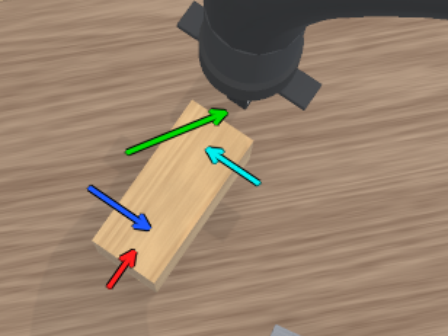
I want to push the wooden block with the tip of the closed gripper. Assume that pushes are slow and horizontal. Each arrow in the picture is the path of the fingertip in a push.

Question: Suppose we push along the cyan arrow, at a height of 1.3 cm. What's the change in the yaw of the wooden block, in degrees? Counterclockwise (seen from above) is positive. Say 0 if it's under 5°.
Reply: 29
